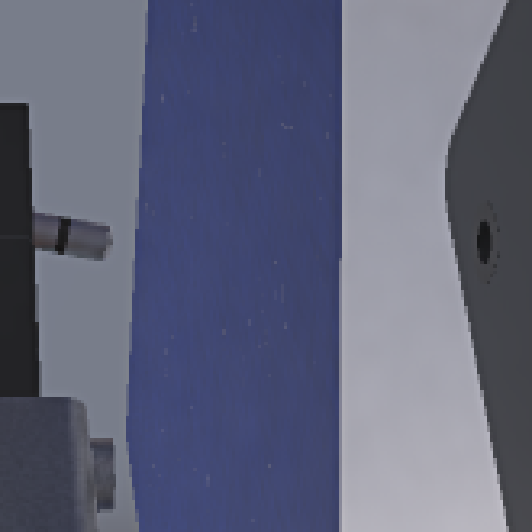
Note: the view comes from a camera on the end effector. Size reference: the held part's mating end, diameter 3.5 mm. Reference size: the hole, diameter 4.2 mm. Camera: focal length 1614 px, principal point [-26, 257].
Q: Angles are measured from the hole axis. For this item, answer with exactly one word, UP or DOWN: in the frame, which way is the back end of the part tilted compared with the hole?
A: UP
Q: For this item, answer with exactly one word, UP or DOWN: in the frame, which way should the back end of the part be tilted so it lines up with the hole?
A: DOWN
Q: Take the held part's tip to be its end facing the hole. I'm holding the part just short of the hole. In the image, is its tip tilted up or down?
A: Down
